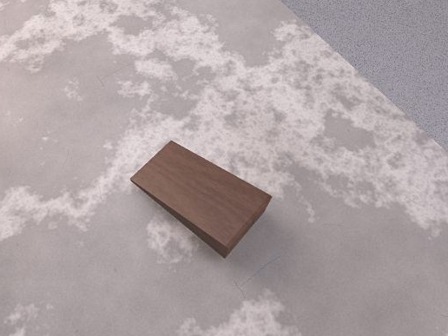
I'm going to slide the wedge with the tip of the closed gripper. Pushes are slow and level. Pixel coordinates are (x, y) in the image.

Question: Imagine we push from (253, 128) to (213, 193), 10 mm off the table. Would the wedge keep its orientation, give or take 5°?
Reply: Yes

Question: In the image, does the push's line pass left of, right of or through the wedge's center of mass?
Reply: Through it

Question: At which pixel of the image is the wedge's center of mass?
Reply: (208, 200)

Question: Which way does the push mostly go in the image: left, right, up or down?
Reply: down
